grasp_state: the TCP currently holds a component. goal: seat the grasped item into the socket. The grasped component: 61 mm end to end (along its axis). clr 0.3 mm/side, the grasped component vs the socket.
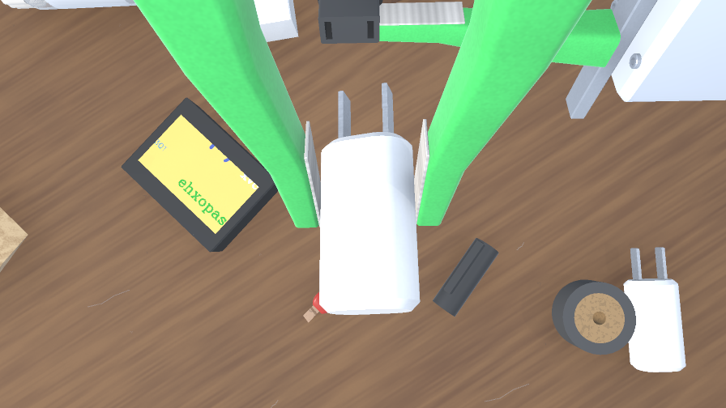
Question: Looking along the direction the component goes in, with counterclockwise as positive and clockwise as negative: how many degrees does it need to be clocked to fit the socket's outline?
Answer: -17.0°
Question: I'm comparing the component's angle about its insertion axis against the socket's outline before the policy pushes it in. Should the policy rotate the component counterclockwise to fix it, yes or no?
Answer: No.
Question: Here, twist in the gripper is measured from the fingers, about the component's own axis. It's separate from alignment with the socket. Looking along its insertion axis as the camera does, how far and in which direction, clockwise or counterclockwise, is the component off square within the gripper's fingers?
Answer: It's 17.0° counterclockwise off square in the fingers.
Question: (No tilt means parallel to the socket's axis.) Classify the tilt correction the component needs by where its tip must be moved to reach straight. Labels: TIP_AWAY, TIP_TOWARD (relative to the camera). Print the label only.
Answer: TIP_AWAY
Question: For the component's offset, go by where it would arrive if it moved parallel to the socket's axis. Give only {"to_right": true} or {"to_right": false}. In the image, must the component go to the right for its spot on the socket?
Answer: {"to_right": false}
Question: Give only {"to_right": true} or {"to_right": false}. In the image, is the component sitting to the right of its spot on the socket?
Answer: {"to_right": true}
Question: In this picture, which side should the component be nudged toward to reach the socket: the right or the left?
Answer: It should be nudged toward the left.
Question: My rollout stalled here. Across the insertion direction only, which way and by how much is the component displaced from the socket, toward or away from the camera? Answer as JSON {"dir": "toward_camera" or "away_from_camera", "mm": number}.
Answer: {"dir": "away_from_camera", "mm": 2}
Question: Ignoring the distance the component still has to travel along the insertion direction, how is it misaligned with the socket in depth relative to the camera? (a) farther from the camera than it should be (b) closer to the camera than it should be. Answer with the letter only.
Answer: a
